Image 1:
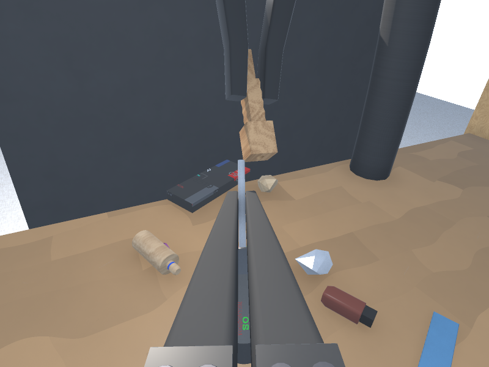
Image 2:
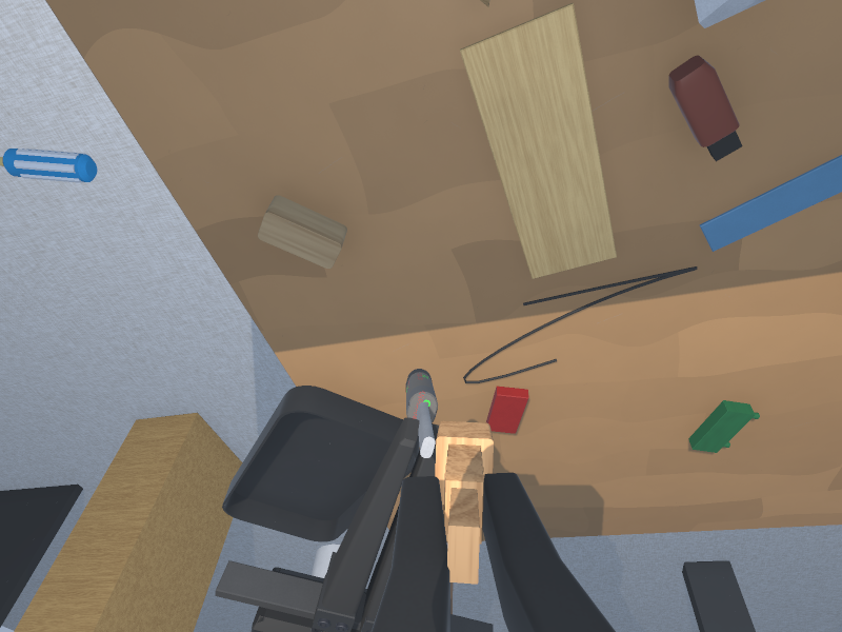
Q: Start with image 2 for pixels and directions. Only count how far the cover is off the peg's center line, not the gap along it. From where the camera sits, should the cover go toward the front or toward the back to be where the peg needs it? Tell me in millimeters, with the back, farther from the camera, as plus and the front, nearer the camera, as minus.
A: -3.2 mm
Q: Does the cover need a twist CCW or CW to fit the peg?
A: It needs a 14° twist CW.
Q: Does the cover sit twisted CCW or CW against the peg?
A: It sits twisted 14° CCW.
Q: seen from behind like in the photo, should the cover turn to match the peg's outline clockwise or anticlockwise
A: clockwise
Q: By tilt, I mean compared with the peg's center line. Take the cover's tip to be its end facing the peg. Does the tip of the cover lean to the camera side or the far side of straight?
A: It leans to the far side, by 3°.
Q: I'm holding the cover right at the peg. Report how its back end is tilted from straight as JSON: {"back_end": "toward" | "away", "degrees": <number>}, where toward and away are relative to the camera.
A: {"back_end": "toward", "degrees": 3}
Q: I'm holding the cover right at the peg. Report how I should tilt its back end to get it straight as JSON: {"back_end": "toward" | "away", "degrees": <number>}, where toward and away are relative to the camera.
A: {"back_end": "away", "degrees": 3}
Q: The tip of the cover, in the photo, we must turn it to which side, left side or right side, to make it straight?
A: left
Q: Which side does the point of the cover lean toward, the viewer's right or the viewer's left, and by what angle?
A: The viewer's right, 6°
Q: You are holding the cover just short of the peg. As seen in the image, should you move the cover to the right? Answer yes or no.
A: No
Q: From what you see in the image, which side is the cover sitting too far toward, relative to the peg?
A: The right
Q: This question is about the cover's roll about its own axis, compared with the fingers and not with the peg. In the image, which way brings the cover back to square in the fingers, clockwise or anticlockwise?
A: anticlockwise
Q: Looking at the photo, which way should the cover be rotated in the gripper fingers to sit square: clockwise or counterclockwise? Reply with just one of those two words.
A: counterclockwise
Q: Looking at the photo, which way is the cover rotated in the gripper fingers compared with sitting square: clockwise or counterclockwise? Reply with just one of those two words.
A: clockwise
